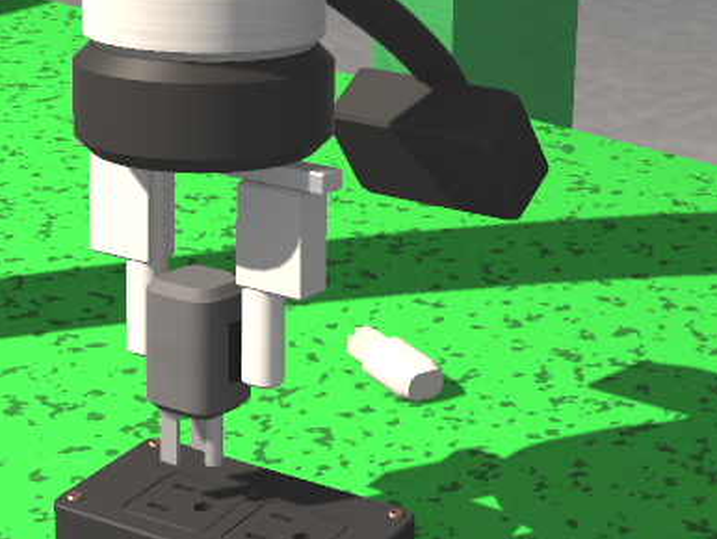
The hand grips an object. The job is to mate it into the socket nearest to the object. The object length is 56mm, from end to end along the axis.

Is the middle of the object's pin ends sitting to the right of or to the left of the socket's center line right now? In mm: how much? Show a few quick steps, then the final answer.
Leading end at (198, 460), socket at (185, 501)
Gap along the axis ≈ 12.0 mm
Pushed straight in, it lands at (198, 497)
Its miss has a component of 13.1 px to the right
Scale that way ≈ 3.48 px/mm
Offset = 13.1 / 3.48 = 3.8 mm
So: Right, 3.8 mm
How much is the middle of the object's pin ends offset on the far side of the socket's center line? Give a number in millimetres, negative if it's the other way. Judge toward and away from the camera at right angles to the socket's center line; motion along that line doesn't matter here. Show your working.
Leading end at (198, 460), socket at (185, 501)
Gap along the axis ≈ 12.0 mm
Pushed straight in, it lands at (198, 497)
Its miss has a component of 3.5 px further from the camera
Scale that way ≈ 1.7 px/mm
Offset = 3.5 / 1.7 = 2.1 mm
So: 2.1
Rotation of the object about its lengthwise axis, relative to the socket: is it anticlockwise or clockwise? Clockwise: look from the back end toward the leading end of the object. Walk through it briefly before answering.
Across its leading end, its midline runs from (177, 454) to (220, 467)
Matched to the socket, that would run from (175, 455) to (221, 466)
So it's rolled about 6° clockwise
So: Clockwise
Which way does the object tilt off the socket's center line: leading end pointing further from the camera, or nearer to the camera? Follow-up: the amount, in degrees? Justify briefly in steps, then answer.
If it were straight, the object would be seen about 62° from end-on
It's seen about 68° from end-on
Its back end leans 68 - 62 = 6° further from the camera, so its leading end points nearer to the camera
So: Nearer, 6 degrees
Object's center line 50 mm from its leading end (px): (199, 296)
